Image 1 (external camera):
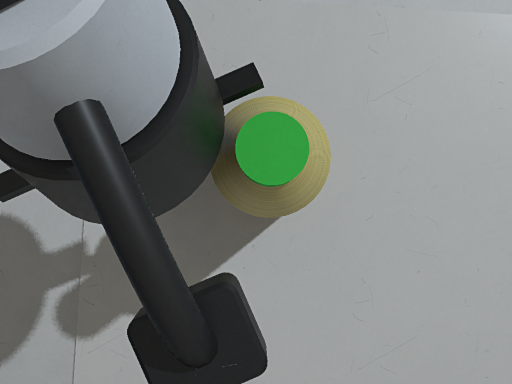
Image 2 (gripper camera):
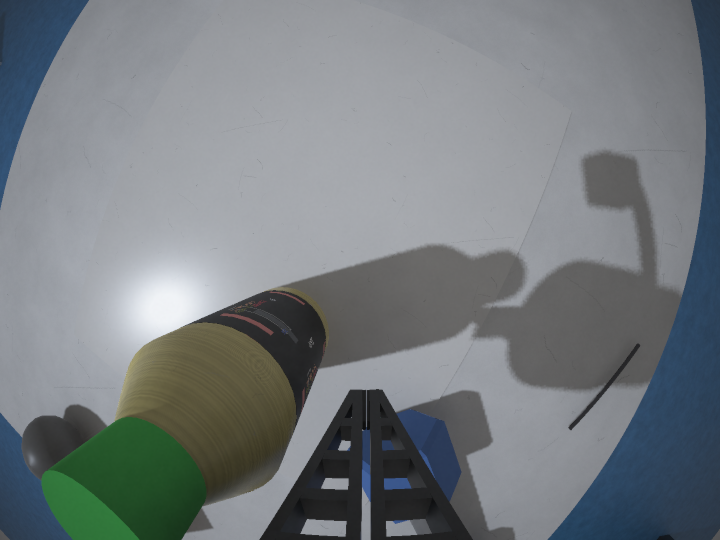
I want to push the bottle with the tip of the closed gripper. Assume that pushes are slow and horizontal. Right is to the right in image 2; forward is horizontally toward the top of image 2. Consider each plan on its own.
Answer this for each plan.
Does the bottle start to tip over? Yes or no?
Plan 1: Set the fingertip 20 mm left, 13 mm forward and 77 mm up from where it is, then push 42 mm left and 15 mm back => Yes
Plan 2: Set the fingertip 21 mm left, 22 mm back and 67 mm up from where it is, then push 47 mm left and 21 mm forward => Yes
